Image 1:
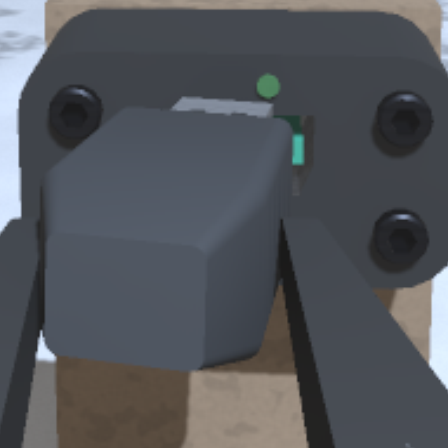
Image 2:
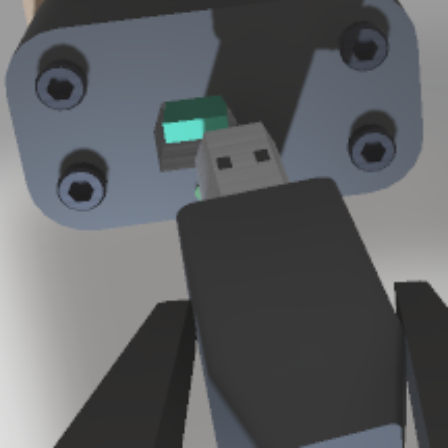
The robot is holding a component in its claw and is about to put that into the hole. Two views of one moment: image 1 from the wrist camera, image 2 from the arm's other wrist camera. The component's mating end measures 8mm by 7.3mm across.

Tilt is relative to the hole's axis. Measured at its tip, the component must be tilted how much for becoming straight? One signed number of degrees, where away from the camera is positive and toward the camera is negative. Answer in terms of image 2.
+7°
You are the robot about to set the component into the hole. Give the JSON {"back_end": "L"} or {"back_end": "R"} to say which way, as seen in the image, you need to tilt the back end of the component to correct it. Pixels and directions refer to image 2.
{"back_end": "L"}
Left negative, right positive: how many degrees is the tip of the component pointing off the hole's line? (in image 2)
-8°
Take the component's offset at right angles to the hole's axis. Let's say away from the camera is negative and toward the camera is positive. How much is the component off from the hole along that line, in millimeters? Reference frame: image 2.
-2 mm
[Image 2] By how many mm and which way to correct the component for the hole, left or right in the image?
4 mm left
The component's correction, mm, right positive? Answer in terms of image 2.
-4 mm
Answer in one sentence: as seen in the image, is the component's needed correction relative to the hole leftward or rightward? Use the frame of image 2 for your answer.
Its needed correction is leftward.
